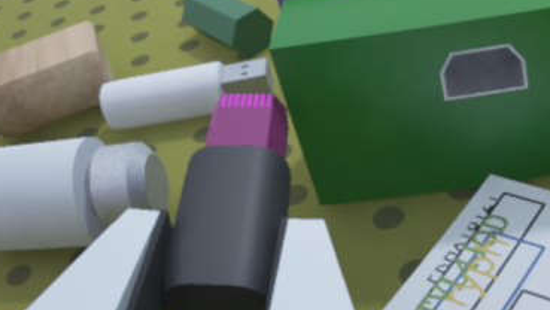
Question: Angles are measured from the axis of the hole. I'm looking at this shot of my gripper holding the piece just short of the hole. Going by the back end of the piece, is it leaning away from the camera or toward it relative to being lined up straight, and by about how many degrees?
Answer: Away from the camera, 2.5°

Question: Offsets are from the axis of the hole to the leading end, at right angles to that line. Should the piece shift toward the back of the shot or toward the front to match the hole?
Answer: Toward the front

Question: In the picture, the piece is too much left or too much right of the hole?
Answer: Too much left

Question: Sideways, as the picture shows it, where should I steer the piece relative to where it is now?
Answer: Further right

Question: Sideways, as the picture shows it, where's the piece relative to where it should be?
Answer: Too far left

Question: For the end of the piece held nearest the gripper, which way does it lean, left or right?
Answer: right

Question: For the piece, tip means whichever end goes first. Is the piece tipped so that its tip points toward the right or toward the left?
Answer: Its tip points toward the left.

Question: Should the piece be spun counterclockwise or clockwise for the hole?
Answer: Counterclockwise
